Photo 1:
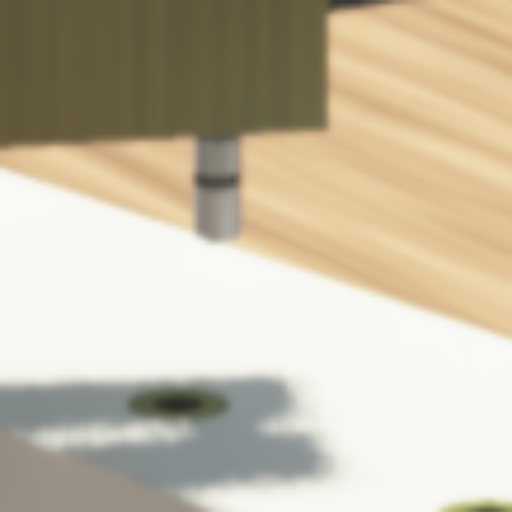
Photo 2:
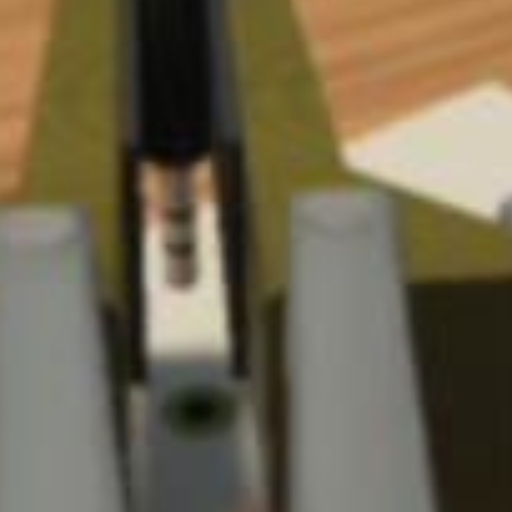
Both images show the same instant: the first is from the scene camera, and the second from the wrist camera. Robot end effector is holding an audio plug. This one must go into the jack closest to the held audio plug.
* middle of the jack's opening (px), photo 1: [178, 404]
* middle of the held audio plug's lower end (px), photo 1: [217, 239]
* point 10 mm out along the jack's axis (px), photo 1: [178, 271]
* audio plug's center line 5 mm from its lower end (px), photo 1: [217, 171]
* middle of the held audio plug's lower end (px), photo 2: [182, 283]
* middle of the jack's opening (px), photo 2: [199, 411]
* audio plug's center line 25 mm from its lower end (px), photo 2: [172, 41]
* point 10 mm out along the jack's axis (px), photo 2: [196, 319]
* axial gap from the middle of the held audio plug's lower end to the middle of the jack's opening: 11.9 mm
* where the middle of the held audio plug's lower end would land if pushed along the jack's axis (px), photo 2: [186, 391]
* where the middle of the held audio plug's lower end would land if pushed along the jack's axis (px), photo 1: [216, 397]

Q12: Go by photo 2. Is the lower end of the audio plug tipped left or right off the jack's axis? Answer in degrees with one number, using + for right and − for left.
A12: 0

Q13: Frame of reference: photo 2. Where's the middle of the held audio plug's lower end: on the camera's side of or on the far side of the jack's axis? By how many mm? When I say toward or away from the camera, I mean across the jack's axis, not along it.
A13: far side, 2.9 mm

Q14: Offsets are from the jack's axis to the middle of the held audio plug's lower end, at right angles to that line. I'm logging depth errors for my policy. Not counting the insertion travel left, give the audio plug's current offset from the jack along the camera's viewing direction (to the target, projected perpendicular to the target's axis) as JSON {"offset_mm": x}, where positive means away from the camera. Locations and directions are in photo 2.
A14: {"offset_mm": 2.9}

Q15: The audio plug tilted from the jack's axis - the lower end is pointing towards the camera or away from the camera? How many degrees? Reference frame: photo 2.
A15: 0 degrees

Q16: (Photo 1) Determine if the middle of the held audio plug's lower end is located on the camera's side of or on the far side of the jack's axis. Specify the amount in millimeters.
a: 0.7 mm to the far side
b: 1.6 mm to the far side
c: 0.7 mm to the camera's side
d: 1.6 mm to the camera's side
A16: b

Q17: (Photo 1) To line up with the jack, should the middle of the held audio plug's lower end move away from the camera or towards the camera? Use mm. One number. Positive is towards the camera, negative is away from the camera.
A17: 1.6

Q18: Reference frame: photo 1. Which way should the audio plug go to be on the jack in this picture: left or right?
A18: left
